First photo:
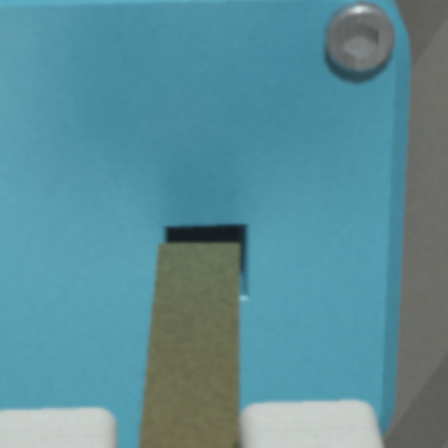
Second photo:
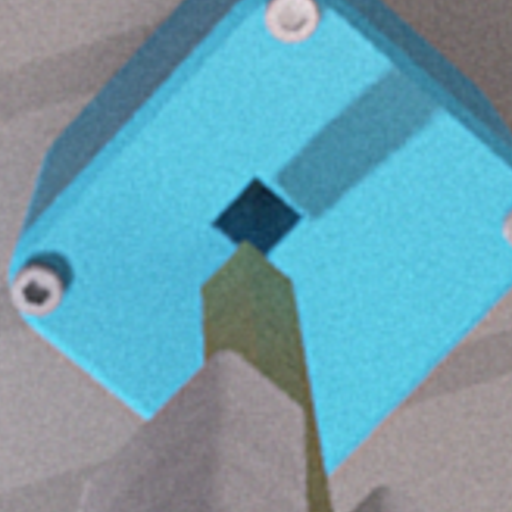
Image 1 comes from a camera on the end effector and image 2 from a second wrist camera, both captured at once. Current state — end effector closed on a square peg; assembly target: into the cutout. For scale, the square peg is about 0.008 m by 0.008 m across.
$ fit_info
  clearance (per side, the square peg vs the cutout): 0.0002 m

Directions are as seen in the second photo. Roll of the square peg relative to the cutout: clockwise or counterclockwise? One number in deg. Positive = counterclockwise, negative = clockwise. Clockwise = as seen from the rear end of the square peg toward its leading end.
0
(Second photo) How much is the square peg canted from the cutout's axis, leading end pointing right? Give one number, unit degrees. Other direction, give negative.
-1
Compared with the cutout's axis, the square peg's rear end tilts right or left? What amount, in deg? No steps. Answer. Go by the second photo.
1° right
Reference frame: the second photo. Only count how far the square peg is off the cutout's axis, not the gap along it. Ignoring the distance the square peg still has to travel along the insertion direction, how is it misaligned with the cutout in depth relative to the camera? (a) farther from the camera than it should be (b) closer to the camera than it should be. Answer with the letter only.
a
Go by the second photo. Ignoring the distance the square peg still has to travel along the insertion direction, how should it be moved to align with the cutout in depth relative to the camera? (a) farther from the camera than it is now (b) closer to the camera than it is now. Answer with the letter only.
b
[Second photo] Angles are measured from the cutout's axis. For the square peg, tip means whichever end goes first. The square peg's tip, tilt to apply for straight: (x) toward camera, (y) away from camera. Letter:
y
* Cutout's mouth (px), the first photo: (206, 263)
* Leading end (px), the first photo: (199, 280)
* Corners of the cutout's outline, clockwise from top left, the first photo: (165, 228), (246, 226), (246, 297), (166, 299)
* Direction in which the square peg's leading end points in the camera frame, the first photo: [0.04, -0.46, 0.89]
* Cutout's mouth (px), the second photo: (258, 220)
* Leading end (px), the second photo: (246, 283)
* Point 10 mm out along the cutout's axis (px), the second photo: (261, 252)
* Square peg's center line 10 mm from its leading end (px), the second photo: (251, 326)
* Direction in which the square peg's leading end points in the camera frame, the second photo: [-0.07, -0.24, 0.97]
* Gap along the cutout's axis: 1.08 cm
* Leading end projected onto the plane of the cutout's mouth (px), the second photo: (244, 247)
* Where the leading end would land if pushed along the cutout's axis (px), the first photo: (195, 230)
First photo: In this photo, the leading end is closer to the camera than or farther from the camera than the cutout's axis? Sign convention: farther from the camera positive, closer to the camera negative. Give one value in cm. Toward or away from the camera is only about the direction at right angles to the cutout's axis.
-0.39
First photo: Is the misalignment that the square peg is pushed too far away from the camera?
No
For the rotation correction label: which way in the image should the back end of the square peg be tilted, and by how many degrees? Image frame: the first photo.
Right, 3°
